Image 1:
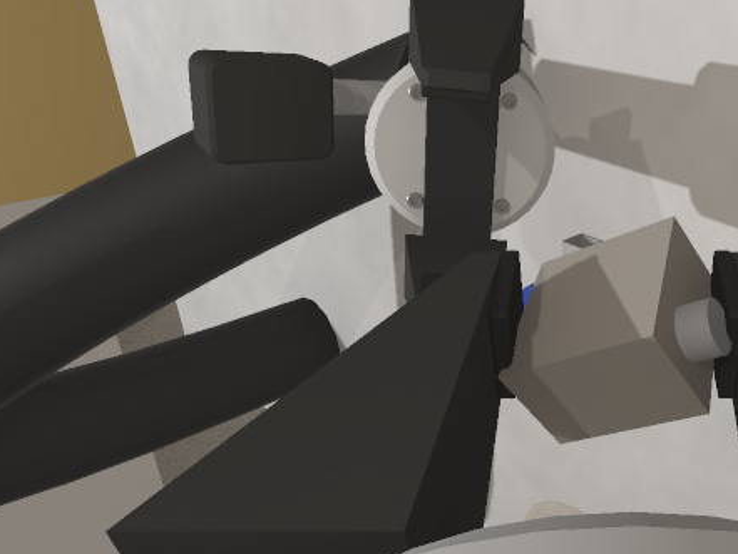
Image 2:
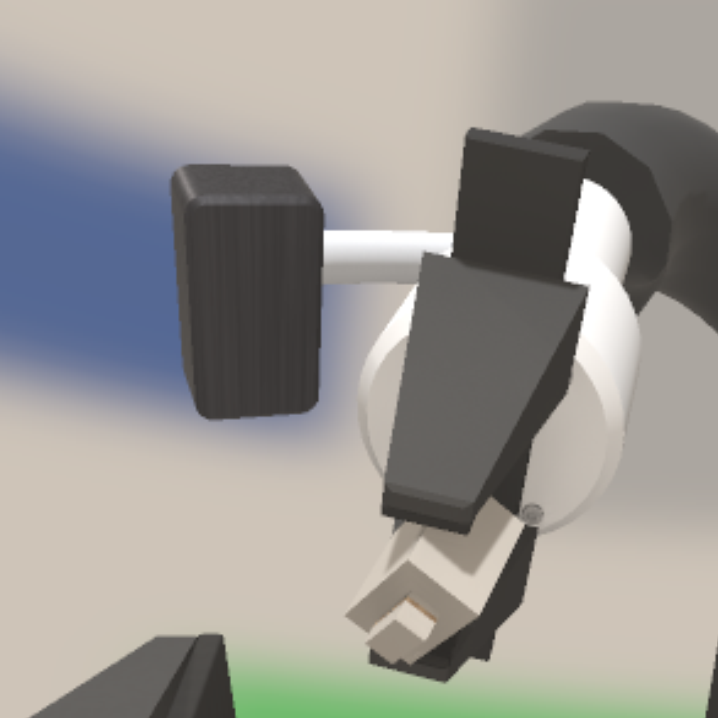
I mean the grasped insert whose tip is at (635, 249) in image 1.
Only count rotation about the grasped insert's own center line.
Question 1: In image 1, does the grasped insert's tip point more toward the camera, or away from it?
away
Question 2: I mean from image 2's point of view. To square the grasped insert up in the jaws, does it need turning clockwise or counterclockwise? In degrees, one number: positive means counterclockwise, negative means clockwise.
31.1
